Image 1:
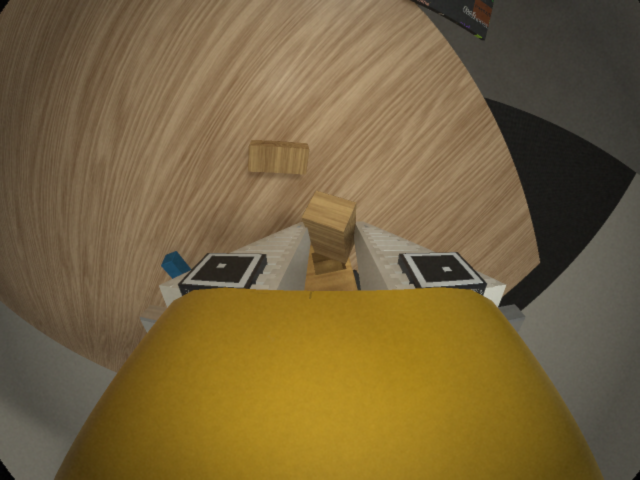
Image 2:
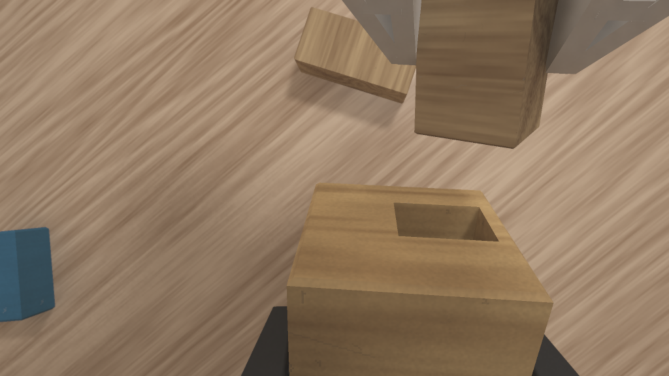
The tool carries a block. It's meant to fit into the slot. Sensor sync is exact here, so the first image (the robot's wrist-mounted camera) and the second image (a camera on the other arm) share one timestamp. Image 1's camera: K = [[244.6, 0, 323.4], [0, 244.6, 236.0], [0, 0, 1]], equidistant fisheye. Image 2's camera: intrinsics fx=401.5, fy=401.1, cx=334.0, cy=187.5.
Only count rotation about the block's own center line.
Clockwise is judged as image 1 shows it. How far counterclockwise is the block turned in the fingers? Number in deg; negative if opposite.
-23
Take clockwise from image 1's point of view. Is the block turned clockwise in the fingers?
Yes
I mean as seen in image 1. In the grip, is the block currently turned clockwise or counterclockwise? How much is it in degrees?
23° clockwise
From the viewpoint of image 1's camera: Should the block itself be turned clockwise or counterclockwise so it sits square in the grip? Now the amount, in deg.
23° counterclockwise
